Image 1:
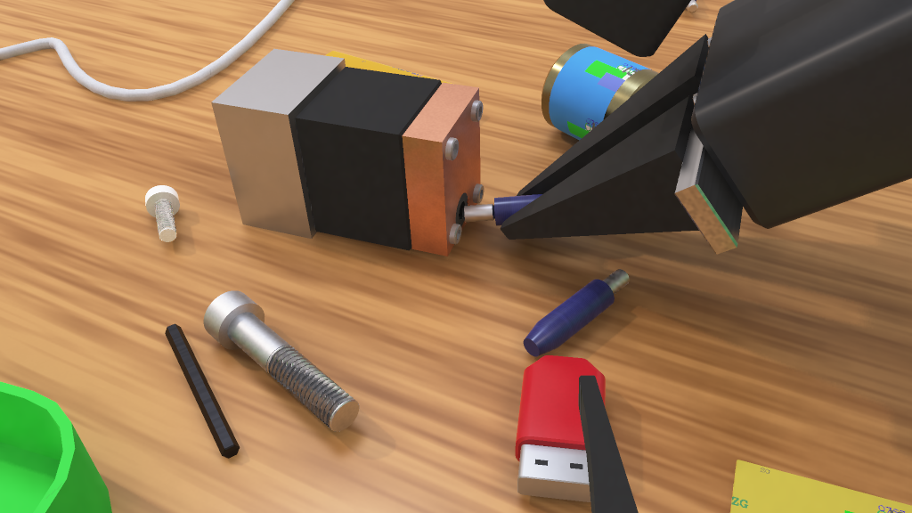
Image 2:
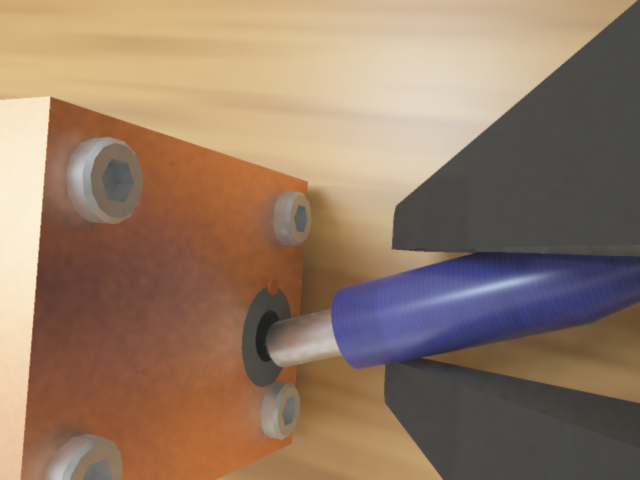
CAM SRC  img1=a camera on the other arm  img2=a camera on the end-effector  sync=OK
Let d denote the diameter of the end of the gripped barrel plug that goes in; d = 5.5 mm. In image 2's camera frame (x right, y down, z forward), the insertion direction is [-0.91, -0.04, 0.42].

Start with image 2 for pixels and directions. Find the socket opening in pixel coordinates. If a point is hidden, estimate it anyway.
x=268, y=335

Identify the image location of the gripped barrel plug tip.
x=275, y=345

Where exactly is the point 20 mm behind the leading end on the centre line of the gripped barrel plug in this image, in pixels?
x=425, y=311

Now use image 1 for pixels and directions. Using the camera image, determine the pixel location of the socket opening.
x=461, y=210

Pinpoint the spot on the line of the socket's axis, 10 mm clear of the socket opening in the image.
x=490, y=215

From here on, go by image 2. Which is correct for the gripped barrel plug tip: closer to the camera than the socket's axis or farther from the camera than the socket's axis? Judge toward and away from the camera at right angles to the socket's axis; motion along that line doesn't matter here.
Farther

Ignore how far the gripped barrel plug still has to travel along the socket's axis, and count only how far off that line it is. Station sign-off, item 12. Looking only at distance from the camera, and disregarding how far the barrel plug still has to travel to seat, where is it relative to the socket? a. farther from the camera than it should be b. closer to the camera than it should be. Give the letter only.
a

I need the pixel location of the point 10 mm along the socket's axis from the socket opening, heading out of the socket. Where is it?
x=344, y=344

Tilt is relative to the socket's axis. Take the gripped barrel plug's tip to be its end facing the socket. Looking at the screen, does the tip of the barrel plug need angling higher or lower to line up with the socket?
Higher

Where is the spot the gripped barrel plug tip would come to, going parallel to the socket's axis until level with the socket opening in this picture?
x=269, y=345

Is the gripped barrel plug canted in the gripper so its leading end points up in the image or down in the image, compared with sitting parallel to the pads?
Down

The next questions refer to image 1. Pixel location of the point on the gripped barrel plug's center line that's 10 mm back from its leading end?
x=492, y=212

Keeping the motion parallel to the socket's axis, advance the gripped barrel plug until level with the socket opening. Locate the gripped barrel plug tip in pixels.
x=460, y=213

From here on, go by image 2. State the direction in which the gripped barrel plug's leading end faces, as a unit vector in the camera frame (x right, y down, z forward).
[-0.84, 0.26, 0.48]

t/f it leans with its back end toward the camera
true

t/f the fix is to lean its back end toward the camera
false

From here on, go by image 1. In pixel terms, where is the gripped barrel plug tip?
x=462, y=214

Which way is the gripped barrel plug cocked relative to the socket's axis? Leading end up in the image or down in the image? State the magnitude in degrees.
15° down
